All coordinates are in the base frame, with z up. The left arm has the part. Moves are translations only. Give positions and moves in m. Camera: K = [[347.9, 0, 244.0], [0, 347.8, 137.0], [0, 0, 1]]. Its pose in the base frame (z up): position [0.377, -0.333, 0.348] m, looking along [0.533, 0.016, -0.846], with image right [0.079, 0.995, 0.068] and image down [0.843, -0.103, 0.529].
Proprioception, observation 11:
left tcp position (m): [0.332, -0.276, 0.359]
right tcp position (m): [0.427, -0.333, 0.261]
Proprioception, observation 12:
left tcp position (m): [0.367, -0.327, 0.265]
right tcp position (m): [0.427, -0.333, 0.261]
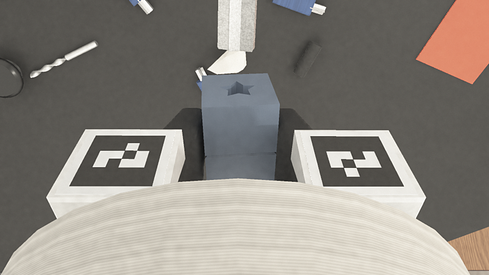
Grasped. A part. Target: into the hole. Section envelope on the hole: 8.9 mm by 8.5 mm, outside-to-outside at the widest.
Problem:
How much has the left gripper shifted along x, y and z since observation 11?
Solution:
[0.035, -0.051, -0.094]

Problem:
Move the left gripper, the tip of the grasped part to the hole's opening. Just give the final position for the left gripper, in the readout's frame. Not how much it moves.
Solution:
[0.379, -0.328, 0.260]

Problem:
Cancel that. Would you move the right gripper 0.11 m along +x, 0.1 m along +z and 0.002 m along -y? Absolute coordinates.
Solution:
[0.537, -0.335, 0.361]
